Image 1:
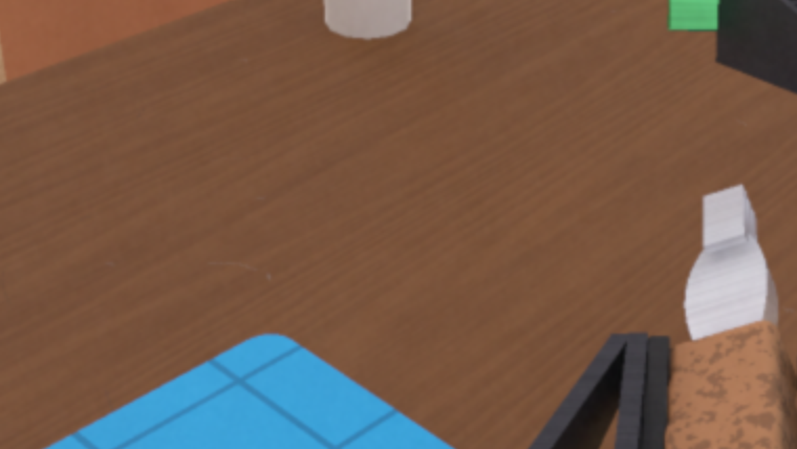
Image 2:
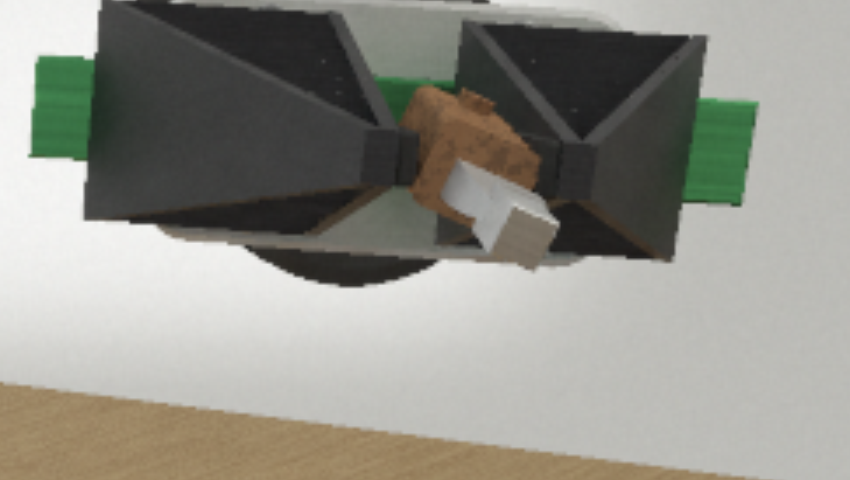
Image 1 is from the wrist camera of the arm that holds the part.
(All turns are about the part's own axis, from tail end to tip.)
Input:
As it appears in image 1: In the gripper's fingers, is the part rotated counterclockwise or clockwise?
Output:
counterclockwise

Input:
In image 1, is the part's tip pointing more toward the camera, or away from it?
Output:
away
